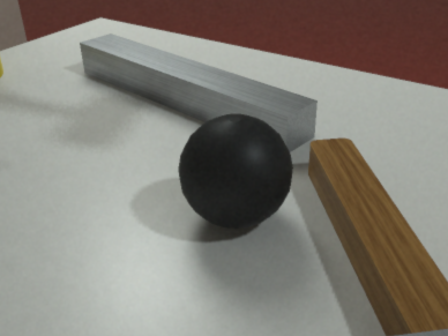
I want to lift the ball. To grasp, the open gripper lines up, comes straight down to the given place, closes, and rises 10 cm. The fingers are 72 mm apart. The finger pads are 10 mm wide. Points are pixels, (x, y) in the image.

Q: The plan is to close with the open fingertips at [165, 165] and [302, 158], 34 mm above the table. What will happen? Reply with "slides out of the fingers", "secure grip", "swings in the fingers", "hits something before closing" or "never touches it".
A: secure grip
